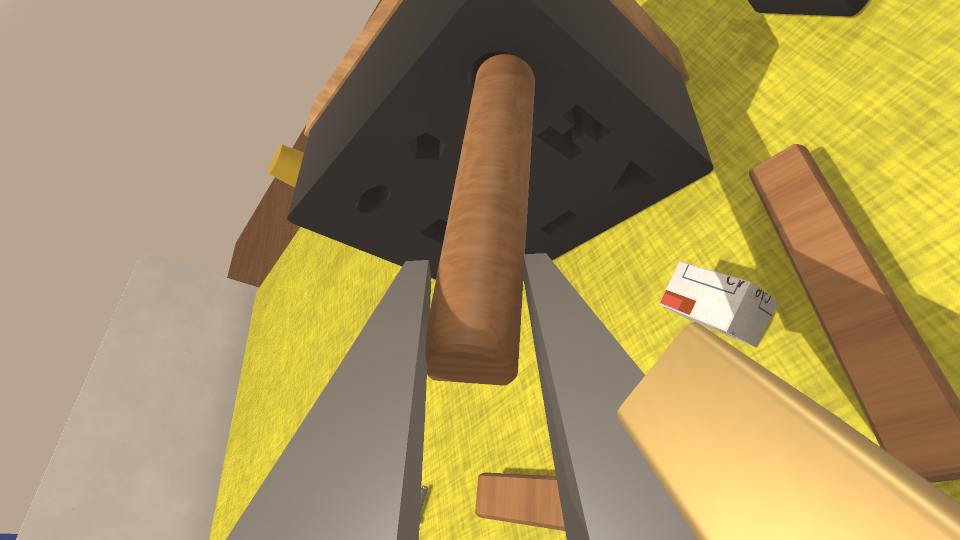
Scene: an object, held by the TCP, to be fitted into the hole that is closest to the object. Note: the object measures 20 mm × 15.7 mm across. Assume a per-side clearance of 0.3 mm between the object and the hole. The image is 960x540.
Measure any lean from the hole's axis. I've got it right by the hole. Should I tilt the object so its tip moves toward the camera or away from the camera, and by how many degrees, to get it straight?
Tip toward the camera, 7°
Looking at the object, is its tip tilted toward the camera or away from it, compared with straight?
away
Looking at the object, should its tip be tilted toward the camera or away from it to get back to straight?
toward
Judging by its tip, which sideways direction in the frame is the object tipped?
Right
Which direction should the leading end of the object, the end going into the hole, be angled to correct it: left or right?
left
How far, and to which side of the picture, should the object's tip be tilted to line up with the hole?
6° to the left
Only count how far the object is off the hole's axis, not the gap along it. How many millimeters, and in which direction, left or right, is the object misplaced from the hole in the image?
2.5 mm, right
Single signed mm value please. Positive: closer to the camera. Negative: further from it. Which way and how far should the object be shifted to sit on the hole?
-1.7
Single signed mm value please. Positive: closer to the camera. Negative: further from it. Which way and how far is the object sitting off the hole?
1.7
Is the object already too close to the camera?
Yes
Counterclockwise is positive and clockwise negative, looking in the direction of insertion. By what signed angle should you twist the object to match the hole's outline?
+47°
